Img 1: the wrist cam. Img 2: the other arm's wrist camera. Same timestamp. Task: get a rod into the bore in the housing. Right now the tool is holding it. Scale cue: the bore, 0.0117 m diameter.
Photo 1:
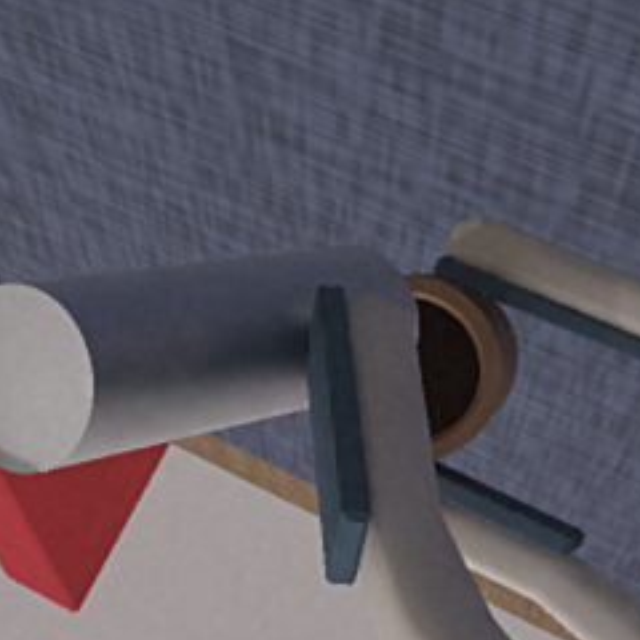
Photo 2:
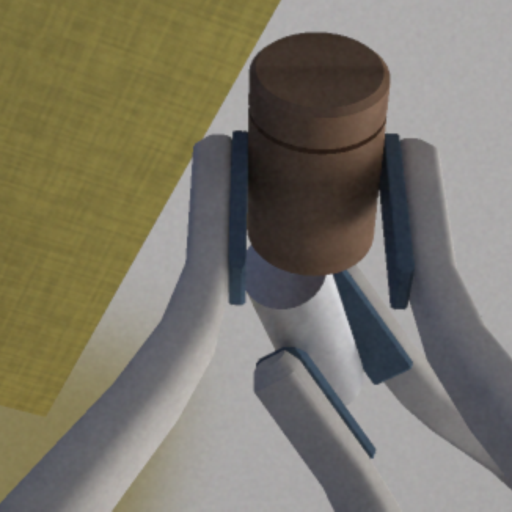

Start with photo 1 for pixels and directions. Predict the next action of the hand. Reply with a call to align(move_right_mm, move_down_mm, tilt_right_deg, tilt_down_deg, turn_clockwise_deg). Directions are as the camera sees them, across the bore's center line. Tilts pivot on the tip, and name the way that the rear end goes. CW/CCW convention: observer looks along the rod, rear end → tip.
align(2.8, 4.2, 22, -4, 0)

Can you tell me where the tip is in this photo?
[350, 319]

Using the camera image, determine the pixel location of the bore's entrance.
[405, 368]

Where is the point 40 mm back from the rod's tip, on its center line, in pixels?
[17, 378]

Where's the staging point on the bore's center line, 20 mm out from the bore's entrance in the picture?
[374, 383]

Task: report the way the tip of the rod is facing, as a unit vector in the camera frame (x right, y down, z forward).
[0.66, -0.03, 0.75]

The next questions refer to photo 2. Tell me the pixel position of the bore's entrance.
[310, 228]

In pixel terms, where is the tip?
[283, 267]

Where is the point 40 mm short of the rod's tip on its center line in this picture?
[327, 375]

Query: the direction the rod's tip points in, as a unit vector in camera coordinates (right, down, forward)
[-0.23, -0.57, -0.79]

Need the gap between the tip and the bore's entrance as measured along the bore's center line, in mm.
11 mm

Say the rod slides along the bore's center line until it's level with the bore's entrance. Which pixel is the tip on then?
[286, 203]

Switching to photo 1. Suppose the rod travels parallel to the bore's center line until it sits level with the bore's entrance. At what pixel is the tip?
[369, 315]

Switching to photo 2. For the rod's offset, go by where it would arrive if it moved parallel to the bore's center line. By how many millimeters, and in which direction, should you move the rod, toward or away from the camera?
4 mm toward the camera

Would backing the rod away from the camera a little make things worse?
Yes

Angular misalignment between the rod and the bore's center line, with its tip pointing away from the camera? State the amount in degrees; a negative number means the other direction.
-19

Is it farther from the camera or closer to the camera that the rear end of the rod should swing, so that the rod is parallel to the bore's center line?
Closer
